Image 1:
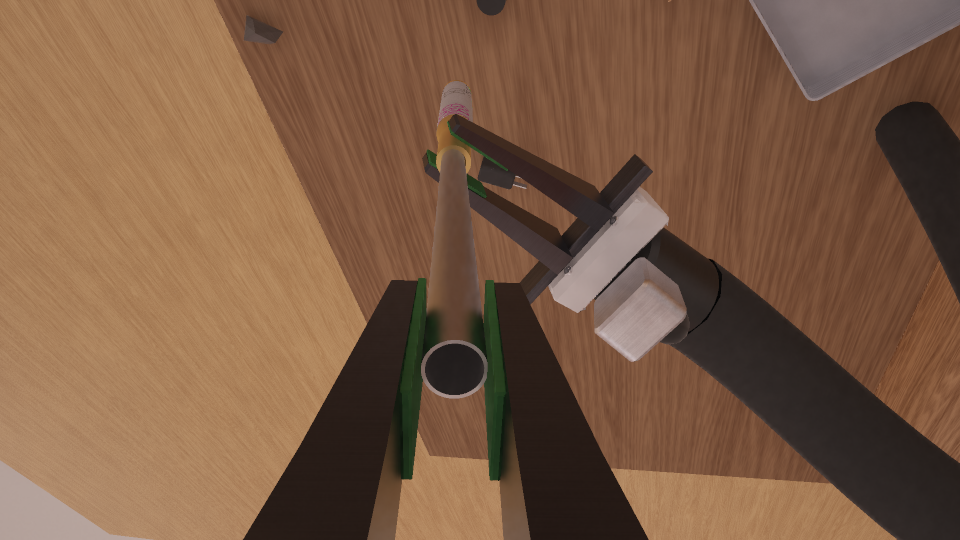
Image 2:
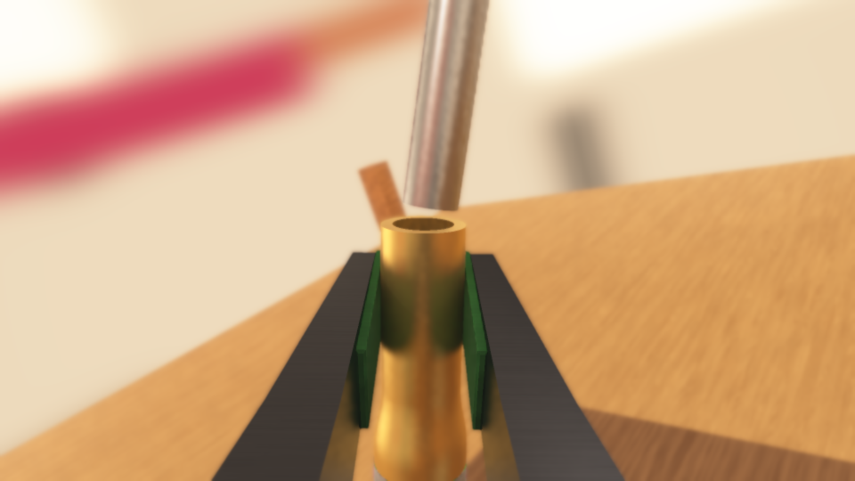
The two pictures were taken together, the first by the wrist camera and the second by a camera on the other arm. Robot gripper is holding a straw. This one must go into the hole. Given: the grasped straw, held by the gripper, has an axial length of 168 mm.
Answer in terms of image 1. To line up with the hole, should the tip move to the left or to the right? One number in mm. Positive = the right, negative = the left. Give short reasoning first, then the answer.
Tip at (453,161), hole at (453,162)
Gap along the axis ≈ 2.9 mm
Pushed straight in, it lands at (453,158)
Its miss has a component of 0.7 px to the left
Scale that way ≈ 2.37 px/mm
Offset = 0.7 / 2.37 = 0.3 mm
Final answer: 0.3

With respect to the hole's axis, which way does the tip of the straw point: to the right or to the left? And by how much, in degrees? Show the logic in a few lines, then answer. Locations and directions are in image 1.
Tip at (453,161)
50 mm back along its center line: (453,187)
If it were straight, that would be at (450,207)
The difference has a component of 1.6 px to the right
At about 2.95 px/mm, that's 1.6 / 2.95 = 0.5 mm
Its back end leans asin(0.5 / 50) = 1° that way, so its tip points to the left
Final answer: 1° left

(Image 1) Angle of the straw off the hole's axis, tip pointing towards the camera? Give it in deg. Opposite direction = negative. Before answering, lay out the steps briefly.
Tip at (453,161)
50 mm back along its center line: (453,187)
If it were straight, that would be at (450,207)
The difference has a component of 19.5 px nearer to the camera
At about 2.75 px/mm, that's 19.5 / 2.75 = 7.1 mm
Its back end leans asin(7.1 / 50) = 8° that way, so its tip points further from the camera
Final answer: -8

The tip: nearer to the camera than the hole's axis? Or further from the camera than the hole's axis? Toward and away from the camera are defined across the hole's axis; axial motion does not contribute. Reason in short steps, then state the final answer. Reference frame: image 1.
Image 1: tip at (453,161), hole at (453,162)
Image 2: tip at (430,206), hole at (423,223)
Let g be the gap along the axis, d the offset away from image 1's camera, and s the offset to the right in image 1
s ≈ -0.3 mm
In image 1 it looks -0.6 mm out along the axis: 0.32 g + 0.95 d = -0.6
In image 2 it looks 3.0 mm out along the axis: 0.98 g - 0.11 d - 0.18 s = 3.0
Solving: g = 2.8 mm, d = -1.6 mm
Final answer: nearer
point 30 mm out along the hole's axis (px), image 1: (452,188)
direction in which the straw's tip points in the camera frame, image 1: [-0.04, -0.36, 0.93]
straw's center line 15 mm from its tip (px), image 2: (442,117)
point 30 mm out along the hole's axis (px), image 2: (425,37)
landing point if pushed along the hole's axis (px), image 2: (430,222)

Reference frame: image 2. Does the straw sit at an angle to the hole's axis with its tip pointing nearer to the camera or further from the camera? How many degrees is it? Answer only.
4° nearer

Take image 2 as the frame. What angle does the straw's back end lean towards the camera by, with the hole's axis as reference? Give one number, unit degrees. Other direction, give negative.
-4
